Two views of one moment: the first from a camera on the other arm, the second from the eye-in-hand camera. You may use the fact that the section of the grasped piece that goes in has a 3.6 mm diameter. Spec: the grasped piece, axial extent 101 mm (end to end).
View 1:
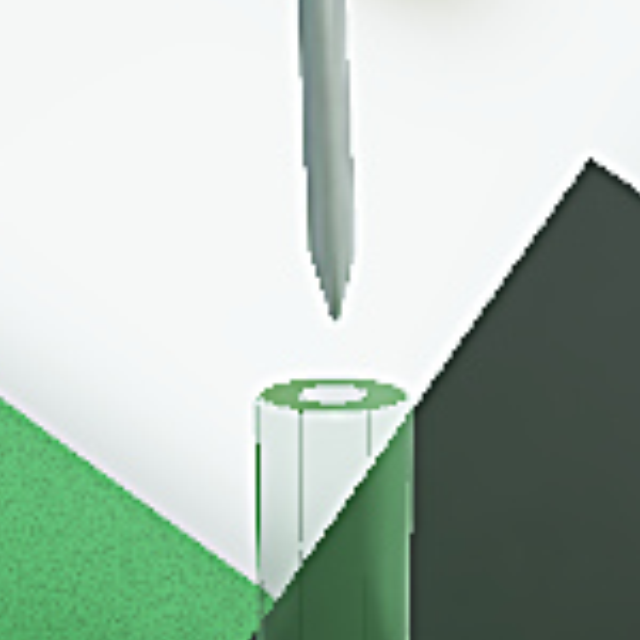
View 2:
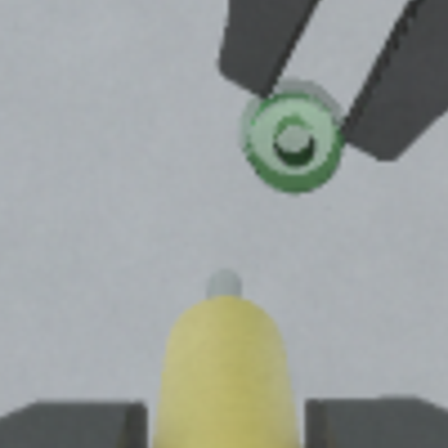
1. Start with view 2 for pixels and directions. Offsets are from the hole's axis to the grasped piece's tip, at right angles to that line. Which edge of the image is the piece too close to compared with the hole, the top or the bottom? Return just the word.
bottom
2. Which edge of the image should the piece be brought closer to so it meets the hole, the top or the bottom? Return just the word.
top
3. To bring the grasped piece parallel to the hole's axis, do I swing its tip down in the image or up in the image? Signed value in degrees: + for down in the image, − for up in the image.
2
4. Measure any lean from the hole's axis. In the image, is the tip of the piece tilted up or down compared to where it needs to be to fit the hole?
up
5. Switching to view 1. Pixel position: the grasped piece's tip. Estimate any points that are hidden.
[335, 322]
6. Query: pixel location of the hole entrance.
[333, 394]
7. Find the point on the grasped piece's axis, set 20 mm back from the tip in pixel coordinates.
[323, 54]
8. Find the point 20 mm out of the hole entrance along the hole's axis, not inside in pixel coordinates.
[333, 89]
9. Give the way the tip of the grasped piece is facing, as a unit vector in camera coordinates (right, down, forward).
[0.04, 0.96, 0.29]
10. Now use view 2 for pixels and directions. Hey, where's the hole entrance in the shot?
[295, 146]
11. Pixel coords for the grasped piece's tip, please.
[224, 277]
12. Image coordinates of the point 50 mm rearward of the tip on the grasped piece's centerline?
[225, 381]
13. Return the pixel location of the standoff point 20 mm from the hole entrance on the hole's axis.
[297, 159]
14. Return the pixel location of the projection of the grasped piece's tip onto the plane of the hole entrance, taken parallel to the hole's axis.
[224, 275]
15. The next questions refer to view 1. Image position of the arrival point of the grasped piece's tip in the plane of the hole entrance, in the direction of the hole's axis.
[335, 343]
